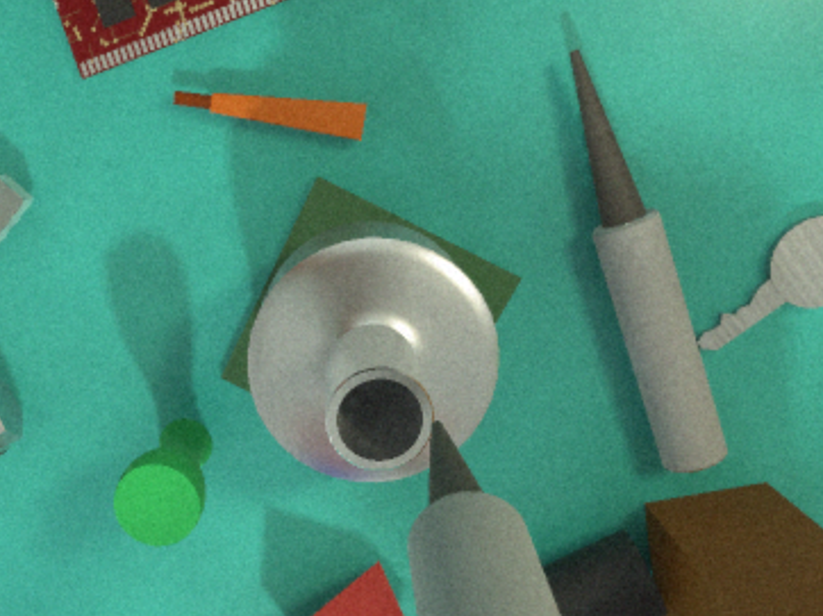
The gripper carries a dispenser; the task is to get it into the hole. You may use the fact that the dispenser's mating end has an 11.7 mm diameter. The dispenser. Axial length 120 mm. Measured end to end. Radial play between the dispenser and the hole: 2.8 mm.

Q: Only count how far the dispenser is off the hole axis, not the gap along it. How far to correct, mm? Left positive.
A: 10 mm
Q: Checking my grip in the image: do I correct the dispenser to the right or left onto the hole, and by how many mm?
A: Left, 10 mm
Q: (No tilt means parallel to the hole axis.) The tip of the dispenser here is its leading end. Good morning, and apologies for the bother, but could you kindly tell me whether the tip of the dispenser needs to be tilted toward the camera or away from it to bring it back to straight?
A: Away
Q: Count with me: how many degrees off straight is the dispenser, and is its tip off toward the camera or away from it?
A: 5.5 degrees, toward the camera.
